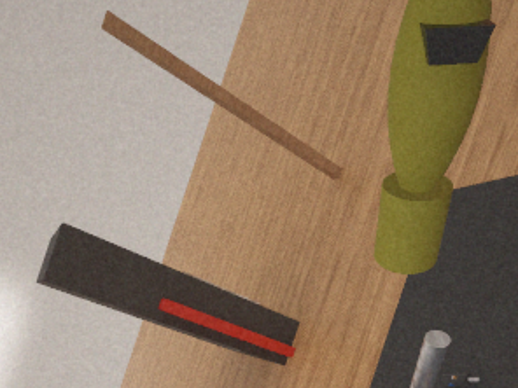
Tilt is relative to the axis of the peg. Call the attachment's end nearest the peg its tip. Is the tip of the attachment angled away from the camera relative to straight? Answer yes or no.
no

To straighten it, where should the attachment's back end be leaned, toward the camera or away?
It should be leaned toward the camera.

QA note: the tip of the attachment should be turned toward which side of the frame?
Left

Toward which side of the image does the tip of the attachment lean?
Right

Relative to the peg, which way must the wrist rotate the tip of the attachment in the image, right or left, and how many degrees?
Left, 1.7 degrees

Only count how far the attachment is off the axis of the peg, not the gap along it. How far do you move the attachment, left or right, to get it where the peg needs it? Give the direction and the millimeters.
11.2 mm right

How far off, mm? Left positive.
11.2 mm

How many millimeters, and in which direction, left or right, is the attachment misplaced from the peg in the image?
11.2 mm, left

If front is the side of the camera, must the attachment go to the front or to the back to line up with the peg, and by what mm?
To the front, 16.8 mm.

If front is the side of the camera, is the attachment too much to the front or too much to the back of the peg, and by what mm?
Too much to the back, 16.8 mm.

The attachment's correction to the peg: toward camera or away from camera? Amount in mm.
Toward camera, 16.8 mm.
